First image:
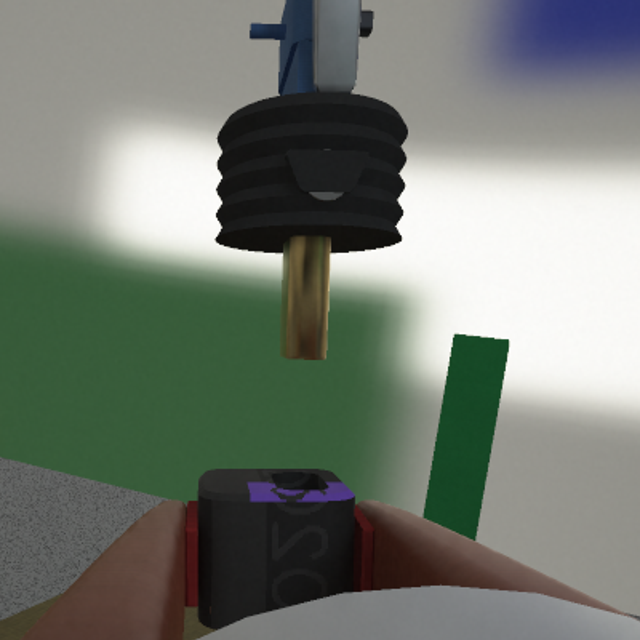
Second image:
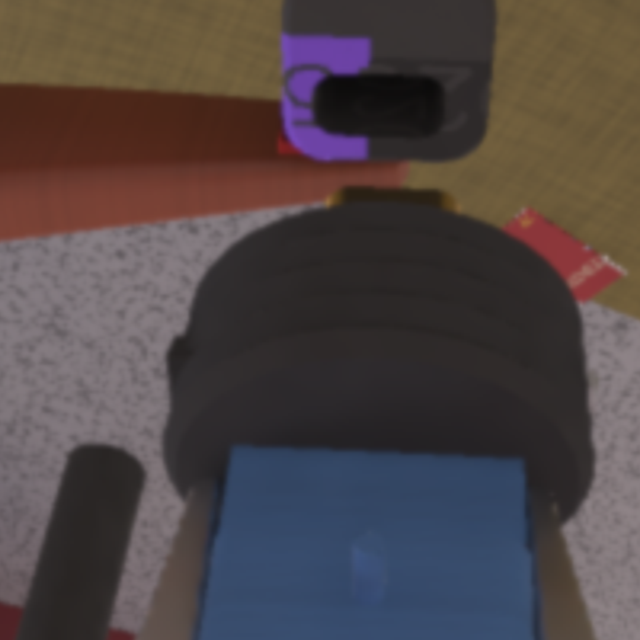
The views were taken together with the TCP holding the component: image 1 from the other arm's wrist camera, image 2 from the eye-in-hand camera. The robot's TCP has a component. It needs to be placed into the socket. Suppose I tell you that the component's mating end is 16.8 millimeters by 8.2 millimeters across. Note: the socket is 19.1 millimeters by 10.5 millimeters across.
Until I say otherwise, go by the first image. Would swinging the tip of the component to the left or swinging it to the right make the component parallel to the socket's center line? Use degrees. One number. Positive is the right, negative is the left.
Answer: 1.4
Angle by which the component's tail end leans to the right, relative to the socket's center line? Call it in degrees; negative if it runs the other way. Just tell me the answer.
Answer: 1.4
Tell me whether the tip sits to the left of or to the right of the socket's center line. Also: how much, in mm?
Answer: 0.4 mm right
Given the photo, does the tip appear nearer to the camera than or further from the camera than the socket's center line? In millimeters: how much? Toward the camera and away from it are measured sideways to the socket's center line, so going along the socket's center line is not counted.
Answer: 2.2 mm further
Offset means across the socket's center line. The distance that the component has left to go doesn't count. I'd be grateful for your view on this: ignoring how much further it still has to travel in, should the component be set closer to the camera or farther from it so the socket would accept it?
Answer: closer
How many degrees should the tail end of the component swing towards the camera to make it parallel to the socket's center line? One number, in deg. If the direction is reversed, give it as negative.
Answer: -1.3
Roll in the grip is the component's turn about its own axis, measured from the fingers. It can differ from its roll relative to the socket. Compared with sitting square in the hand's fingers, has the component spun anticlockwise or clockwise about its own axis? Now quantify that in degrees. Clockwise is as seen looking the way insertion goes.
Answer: 0.0 degrees
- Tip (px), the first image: [302, 357]
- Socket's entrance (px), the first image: [298, 480]
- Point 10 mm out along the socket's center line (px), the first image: [299, 432]
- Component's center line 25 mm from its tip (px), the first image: [306, 235]
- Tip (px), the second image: [393, 212]
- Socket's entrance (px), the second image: [379, 106]
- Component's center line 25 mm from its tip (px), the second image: [385, 344]
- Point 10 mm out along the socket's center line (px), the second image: [378, 143]
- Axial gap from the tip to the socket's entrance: 25.4 mm
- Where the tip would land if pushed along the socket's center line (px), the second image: [394, 110]
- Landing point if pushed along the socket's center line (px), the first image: [300, 478]
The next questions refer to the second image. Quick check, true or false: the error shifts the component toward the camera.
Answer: False
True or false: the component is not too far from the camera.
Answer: False
